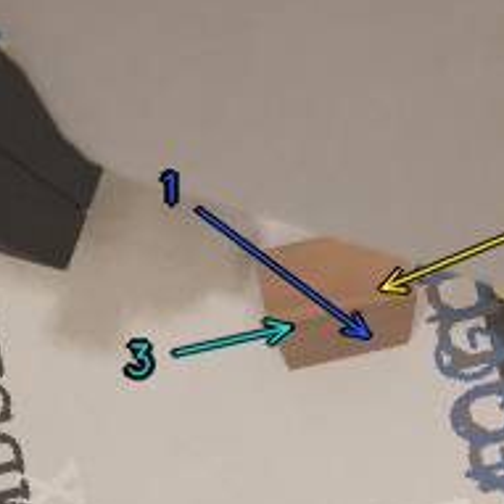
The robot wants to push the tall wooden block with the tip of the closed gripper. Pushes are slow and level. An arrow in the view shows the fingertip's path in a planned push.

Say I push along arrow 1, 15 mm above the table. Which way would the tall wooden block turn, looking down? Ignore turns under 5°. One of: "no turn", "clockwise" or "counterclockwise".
counterclockwise
